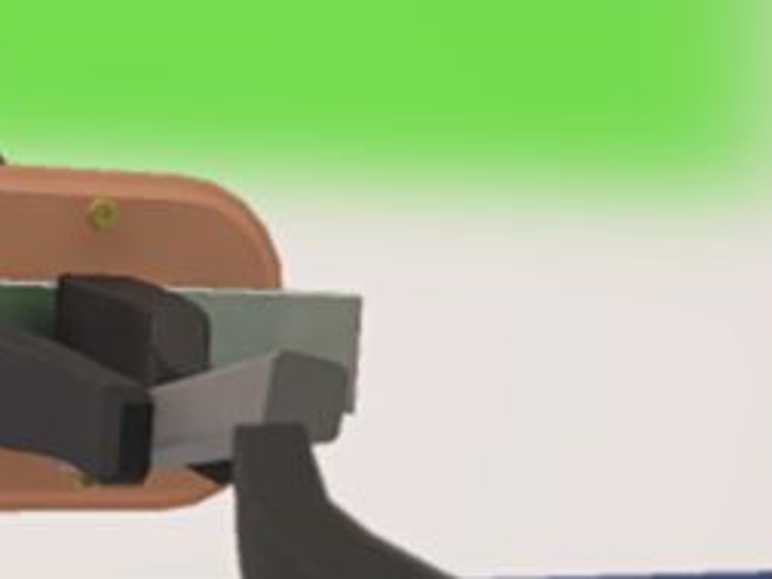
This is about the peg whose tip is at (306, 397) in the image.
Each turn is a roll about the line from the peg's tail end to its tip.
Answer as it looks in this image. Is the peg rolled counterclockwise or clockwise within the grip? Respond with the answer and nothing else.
clockwise

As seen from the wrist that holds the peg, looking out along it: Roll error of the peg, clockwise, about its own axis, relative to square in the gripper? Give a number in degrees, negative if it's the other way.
-12

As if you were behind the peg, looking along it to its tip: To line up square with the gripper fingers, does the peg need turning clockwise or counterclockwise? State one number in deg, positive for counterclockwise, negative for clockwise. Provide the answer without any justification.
-12

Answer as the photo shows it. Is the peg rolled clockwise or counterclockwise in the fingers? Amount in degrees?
12° clockwise
